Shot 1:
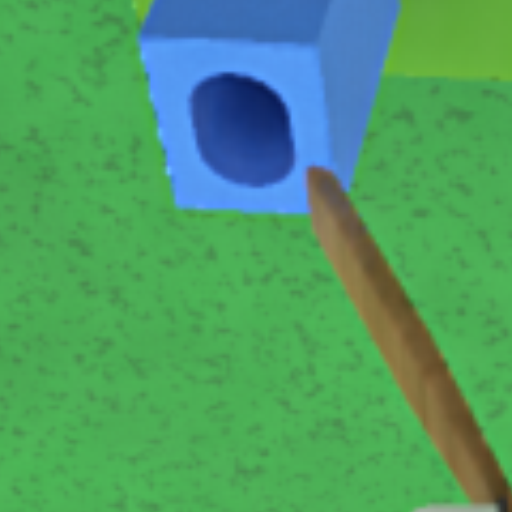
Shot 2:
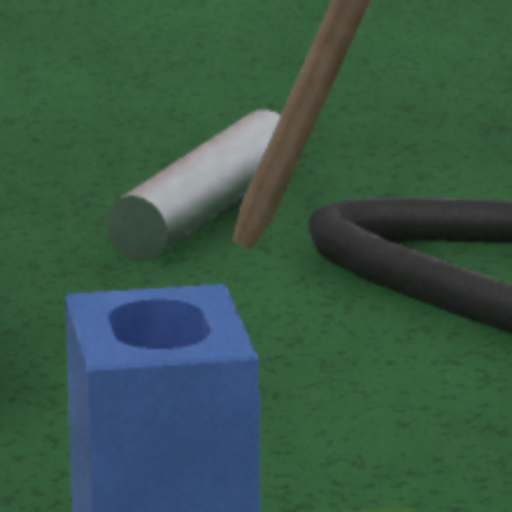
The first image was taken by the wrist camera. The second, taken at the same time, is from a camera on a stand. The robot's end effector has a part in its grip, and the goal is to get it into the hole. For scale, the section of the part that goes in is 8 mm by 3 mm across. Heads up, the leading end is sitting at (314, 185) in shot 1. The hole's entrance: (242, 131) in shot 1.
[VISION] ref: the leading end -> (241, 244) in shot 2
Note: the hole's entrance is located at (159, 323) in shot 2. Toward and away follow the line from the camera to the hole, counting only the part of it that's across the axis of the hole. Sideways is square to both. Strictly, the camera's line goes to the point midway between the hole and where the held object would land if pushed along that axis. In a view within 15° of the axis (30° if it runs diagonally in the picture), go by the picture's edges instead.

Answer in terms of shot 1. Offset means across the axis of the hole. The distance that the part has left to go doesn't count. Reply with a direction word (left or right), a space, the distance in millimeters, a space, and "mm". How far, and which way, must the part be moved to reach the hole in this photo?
left 9 mm

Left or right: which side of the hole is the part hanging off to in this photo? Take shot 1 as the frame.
right

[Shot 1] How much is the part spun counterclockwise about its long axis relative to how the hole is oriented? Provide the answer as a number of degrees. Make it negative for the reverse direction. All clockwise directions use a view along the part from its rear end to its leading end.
-2.6

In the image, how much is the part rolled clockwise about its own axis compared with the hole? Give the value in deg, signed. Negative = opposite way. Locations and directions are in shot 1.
+2.6

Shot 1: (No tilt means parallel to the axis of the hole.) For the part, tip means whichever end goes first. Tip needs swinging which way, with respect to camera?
Toward the camera.

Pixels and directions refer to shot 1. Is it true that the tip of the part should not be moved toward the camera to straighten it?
No

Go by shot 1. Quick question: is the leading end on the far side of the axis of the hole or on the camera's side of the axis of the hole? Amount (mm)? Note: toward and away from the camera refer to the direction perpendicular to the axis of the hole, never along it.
camera's side, 4 mm

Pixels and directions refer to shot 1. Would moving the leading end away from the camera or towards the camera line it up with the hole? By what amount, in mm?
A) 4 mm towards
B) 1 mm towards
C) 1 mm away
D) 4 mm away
D
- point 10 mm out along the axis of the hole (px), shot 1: (221, 193)
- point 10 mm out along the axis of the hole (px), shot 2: (157, 238)
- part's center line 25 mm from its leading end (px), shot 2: (334, 38)
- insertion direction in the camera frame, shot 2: [0.02, 0.93, 0.36]
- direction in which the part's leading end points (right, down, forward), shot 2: [-0.41, 0.91, 0.07]
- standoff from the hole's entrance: 9 mm
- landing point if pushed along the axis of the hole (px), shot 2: (242, 316)
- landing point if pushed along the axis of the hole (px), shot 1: (330, 132)

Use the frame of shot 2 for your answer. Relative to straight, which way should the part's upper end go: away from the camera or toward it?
Its upper end should go toward the camera.
